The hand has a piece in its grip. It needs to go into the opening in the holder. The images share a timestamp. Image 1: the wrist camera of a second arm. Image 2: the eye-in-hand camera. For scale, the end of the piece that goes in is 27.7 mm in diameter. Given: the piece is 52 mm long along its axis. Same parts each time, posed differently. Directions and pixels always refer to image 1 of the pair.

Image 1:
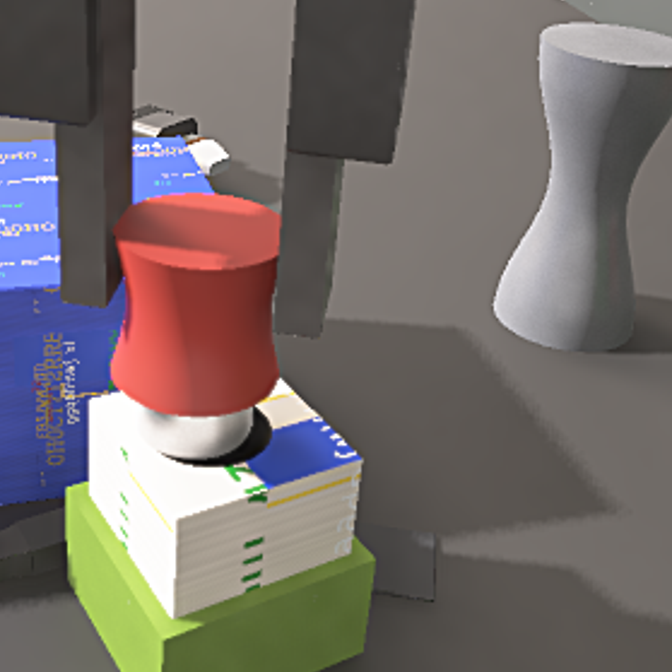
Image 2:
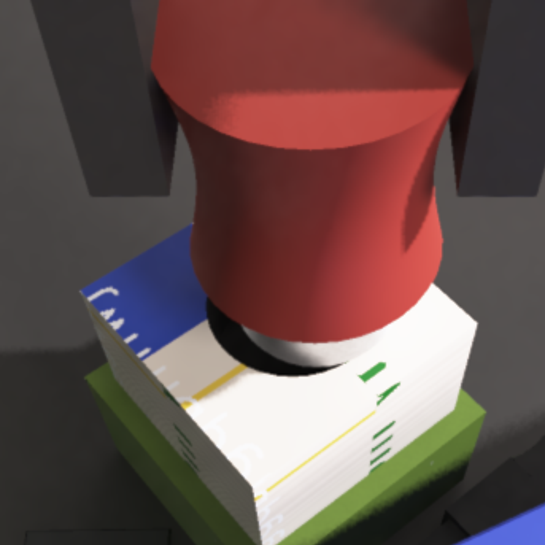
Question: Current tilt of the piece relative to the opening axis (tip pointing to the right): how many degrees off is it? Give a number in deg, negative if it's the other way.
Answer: 0

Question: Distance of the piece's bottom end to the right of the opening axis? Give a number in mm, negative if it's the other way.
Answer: -3.9

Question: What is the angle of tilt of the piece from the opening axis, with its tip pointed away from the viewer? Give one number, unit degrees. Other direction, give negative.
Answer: 0

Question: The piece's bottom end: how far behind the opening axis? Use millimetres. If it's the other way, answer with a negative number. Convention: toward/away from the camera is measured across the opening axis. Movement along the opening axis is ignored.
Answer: 0.8

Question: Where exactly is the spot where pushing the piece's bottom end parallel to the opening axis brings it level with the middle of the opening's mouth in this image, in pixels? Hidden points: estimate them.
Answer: (192, 426)

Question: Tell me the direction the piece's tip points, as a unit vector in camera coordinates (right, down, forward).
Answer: [-0.08, 0.90, 0.43]

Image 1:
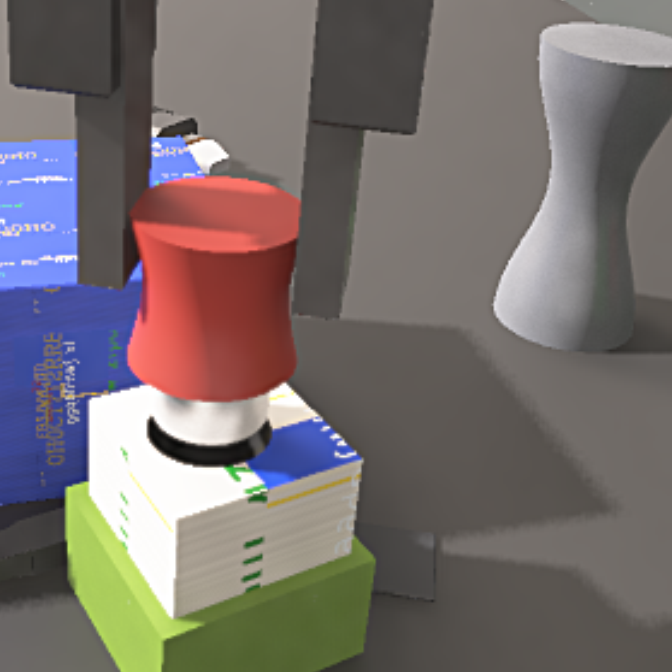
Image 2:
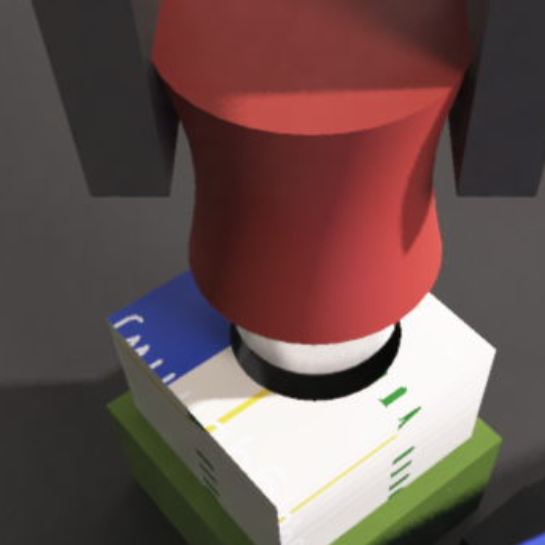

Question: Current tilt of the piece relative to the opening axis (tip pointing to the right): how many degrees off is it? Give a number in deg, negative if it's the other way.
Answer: 0

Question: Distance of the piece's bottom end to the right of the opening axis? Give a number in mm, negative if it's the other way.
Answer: 0.0

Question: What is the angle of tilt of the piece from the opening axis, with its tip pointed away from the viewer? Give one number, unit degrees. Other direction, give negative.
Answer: 0

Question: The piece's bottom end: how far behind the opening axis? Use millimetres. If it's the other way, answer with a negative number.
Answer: 0.0

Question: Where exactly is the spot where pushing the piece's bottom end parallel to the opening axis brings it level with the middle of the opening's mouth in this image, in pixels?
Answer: (209, 428)

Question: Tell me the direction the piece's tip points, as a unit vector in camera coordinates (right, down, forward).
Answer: [-0.08, 0.90, 0.44]
